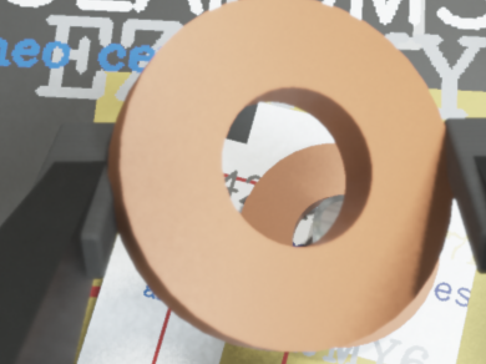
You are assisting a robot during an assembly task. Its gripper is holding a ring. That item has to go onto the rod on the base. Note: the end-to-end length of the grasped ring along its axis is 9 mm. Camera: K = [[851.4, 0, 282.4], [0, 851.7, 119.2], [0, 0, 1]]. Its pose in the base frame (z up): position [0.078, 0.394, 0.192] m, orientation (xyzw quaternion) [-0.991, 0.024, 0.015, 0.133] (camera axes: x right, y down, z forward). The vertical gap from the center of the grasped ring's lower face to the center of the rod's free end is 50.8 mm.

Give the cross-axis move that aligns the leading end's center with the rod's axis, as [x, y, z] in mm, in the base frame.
[11.1, 0.3, 0.0]
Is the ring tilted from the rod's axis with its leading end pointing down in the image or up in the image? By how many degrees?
up, 1.2°
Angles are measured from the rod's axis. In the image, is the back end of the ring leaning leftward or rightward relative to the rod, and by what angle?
Rightward, 23.7°
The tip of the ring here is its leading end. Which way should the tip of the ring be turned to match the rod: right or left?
Right
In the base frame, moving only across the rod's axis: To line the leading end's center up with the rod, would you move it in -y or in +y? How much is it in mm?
0 mm
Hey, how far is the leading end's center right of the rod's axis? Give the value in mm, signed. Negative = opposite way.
-11
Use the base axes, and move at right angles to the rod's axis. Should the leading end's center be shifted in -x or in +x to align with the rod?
+x
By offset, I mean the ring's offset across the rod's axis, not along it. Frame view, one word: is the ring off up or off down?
down
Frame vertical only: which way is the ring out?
Toward the bottom
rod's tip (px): (342, 222)
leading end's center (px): (276, 176)
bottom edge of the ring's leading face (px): (274, 350)
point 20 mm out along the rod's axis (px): (345, 206)
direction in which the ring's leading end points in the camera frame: [-0.37, 0.22, 0.90]
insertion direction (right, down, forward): [0.04, 0.26, 0.96]
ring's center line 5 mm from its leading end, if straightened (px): (274, 169)
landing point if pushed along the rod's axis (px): (287, 226)
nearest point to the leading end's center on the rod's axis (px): (353, 170)
